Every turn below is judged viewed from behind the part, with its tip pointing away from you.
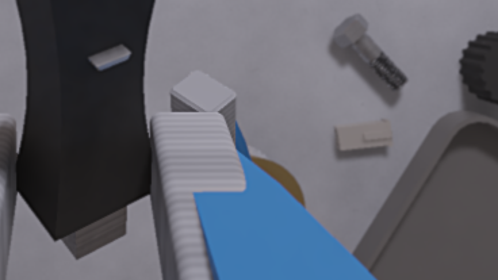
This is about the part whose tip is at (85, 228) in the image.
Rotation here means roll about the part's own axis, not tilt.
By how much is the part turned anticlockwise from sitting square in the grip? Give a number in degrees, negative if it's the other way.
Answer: 32
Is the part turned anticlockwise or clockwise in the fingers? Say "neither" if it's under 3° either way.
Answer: anticlockwise
